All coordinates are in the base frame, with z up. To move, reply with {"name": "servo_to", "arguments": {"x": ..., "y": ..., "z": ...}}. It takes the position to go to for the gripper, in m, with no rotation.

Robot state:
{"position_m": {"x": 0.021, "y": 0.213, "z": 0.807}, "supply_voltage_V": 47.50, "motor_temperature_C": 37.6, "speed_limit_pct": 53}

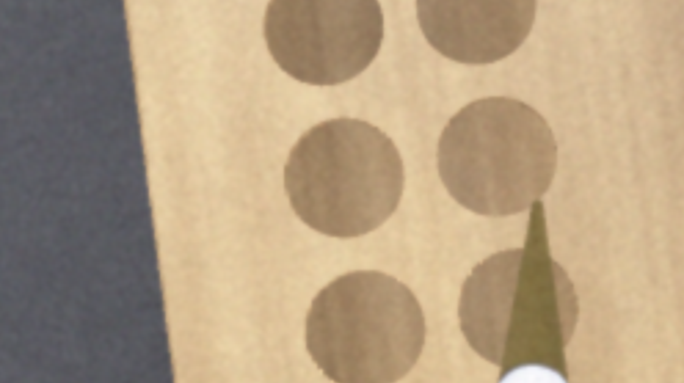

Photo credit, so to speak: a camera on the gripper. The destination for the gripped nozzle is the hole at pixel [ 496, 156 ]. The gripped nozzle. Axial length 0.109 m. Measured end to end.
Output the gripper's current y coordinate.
0.213
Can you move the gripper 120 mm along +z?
{"name": "servo_to", "arguments": {"x": 0.021, "y": 0.213, "z": 0.927}}
